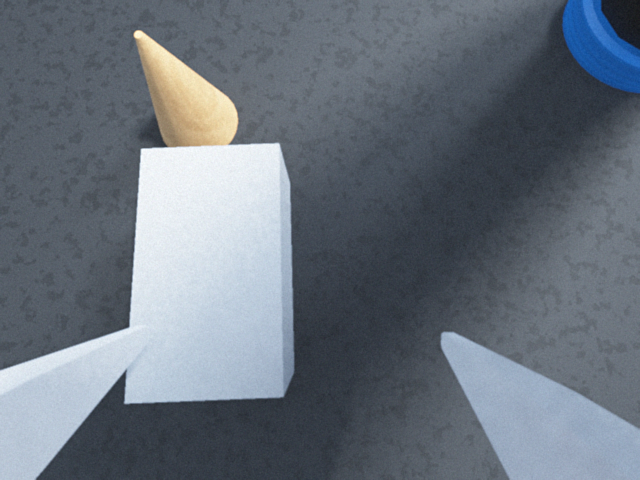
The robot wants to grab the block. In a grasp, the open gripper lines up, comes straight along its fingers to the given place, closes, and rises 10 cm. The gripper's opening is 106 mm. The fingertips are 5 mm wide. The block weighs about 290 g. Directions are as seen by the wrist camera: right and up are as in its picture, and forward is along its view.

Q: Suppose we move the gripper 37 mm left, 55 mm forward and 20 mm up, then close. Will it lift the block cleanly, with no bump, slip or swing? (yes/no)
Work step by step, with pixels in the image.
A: Open fingertips: (132, 266) and (332, 270)
Their height above the table: 12 mm
Way in: clear.
The fingers overlap it by 40 mm from their tips.
Width at the pads: 62 mm
Once gripped, the pads press on it head-on.
Weight: about 290 g
Center of mass: (224, 269)
The pads can hold that.
Answer: yes
